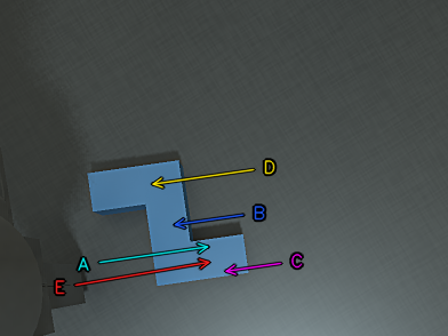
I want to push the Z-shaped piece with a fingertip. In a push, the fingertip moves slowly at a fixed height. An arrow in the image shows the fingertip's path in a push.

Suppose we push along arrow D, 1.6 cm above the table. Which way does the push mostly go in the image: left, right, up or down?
left

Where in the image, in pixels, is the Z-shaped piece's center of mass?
(170, 224)

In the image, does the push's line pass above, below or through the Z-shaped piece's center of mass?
Above it

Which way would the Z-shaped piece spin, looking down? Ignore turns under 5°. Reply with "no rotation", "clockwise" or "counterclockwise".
counterclockwise
